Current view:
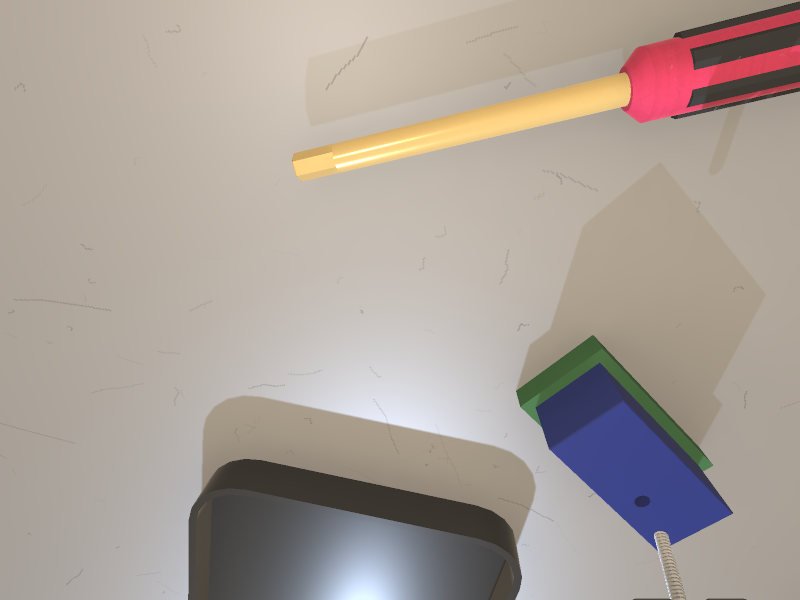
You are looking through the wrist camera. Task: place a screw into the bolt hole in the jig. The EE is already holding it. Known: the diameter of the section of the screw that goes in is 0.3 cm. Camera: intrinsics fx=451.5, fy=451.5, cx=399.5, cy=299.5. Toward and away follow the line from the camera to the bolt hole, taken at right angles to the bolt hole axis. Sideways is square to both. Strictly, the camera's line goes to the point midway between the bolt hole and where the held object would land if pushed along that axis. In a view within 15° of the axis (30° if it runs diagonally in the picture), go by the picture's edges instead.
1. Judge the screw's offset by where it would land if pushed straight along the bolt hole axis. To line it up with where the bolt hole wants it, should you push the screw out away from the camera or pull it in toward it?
Push out
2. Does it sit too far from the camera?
No.
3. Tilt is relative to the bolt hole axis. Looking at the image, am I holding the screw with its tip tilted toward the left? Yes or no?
No
